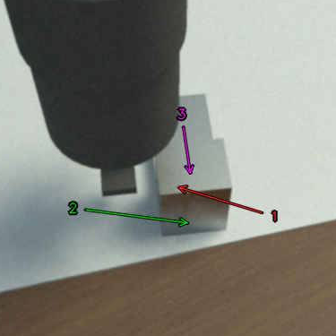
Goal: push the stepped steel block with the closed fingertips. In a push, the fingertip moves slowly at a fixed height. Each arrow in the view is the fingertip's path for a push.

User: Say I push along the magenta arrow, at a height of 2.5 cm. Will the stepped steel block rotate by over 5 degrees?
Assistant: No.
